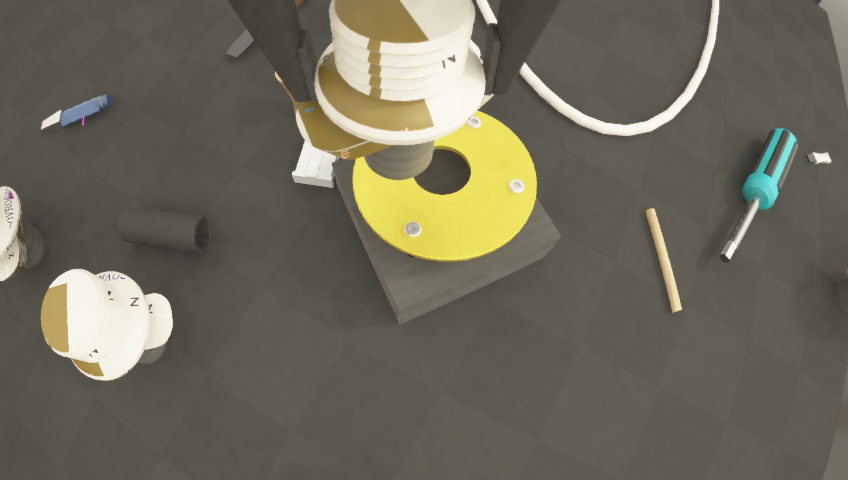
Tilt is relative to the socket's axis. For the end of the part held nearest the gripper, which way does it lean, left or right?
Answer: right
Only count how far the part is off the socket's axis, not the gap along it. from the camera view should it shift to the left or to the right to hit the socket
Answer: to the right
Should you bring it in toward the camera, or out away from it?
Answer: Out away from it
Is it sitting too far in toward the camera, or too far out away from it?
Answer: Too far in toward the camera
